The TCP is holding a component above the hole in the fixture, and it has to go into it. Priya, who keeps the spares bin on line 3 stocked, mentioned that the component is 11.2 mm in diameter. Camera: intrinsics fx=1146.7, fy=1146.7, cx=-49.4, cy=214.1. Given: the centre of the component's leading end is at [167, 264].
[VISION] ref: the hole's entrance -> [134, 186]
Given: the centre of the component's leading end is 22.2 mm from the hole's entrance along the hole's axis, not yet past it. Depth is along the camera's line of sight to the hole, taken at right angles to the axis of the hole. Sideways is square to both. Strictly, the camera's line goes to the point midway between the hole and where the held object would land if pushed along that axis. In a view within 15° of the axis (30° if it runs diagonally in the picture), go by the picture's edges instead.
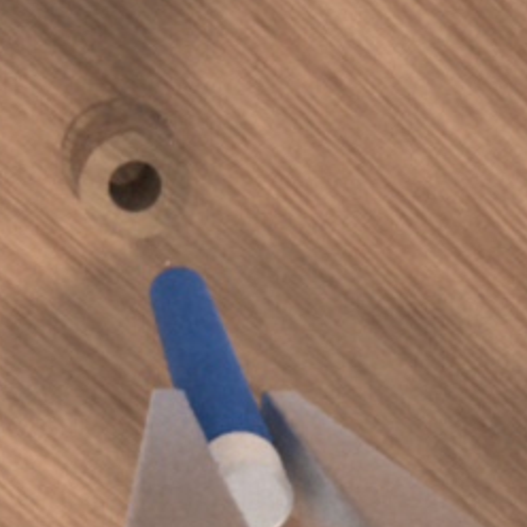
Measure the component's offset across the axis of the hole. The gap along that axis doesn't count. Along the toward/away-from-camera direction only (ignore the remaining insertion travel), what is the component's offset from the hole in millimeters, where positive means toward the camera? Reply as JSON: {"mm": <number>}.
{"mm": -11.8}
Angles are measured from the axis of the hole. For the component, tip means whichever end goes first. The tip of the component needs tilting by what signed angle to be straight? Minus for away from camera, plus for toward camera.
+2°
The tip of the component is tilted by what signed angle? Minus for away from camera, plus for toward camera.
-2°
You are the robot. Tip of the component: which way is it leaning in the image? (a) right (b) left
a
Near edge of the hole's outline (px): [122, 163]
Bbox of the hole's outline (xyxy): [108, 160, 161, 212]
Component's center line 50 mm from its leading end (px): [200, 358]
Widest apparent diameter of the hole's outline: 54 px
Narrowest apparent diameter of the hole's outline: 51 px
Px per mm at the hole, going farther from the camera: 4.3
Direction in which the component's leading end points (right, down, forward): [0.07, -0.27, 0.96]
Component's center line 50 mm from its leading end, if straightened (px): [217, 359]
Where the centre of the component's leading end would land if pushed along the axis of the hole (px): [151, 234]
